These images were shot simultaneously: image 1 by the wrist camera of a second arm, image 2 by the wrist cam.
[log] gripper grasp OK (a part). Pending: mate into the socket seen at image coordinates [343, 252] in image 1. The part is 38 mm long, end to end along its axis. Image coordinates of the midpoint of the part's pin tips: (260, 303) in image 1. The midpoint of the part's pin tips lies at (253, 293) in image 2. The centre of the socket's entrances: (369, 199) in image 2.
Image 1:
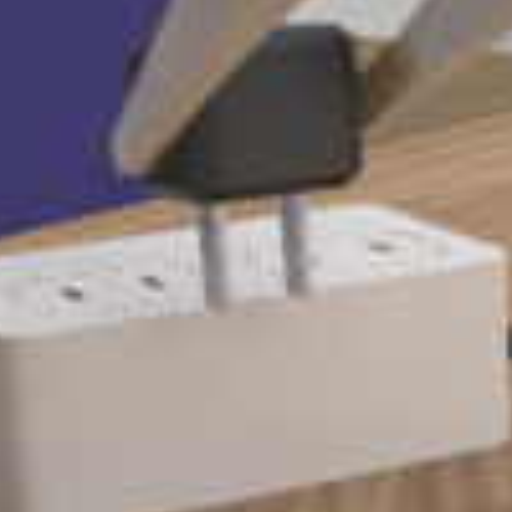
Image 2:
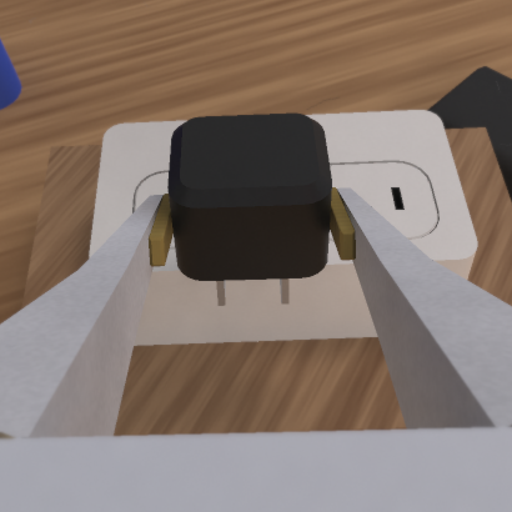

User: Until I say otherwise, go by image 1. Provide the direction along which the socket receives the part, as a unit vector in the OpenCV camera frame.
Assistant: [-0.01, 0.97, 0.24]
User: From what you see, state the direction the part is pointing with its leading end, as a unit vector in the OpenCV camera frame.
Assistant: [0.05, 0.99, 0.16]
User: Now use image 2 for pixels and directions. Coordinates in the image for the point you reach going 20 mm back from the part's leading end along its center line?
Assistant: (250, 224)
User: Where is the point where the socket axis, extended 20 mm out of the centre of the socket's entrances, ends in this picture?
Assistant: (377, 136)
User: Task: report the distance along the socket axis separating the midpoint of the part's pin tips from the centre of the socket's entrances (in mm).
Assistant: 1.7
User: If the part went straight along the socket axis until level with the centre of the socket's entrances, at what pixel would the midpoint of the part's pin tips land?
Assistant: (253, 298)
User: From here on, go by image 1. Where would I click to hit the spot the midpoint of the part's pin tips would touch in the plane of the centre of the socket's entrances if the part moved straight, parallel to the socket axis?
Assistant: (260, 314)
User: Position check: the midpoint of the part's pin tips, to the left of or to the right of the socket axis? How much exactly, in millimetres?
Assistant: 12.5 mm left
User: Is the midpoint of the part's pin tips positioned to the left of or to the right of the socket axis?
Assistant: Left
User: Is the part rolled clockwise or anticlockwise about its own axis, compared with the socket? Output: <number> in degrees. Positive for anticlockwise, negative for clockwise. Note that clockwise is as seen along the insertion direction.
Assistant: -1
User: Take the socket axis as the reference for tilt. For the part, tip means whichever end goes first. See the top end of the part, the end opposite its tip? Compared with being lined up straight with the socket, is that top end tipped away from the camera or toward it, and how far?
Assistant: Away from the camera, 5 degrees.
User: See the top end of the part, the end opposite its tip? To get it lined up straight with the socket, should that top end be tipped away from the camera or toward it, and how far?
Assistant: Toward the camera, 5 degrees.
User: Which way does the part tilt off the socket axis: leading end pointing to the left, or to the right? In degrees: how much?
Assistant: 3° right
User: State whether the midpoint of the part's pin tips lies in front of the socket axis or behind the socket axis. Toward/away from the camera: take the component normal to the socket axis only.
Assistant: In front
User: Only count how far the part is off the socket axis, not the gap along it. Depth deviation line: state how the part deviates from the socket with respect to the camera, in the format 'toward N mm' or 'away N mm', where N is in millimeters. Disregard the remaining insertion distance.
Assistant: toward 35.2 mm
